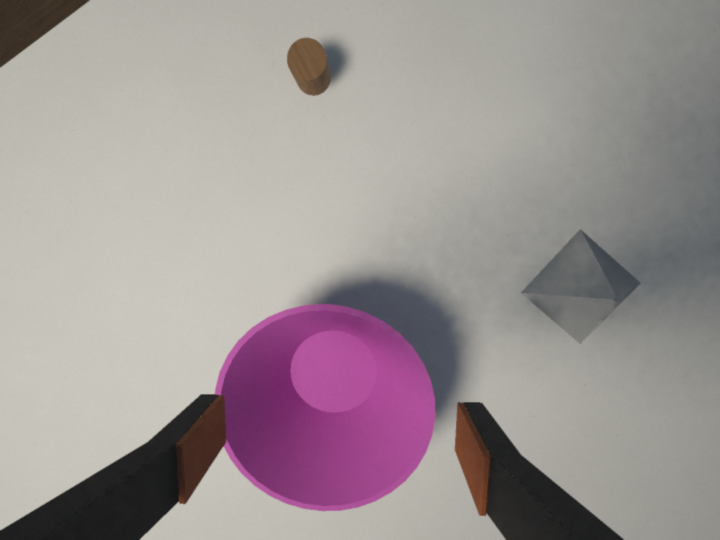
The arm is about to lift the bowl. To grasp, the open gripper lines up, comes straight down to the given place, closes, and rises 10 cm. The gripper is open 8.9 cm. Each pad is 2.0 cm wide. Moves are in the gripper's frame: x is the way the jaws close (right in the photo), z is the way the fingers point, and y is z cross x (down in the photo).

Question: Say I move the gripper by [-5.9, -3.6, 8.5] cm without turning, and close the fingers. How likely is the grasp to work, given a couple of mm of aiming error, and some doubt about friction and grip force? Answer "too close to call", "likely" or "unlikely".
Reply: unlikely

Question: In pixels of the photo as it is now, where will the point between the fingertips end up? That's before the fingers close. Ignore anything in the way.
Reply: [257, 285]
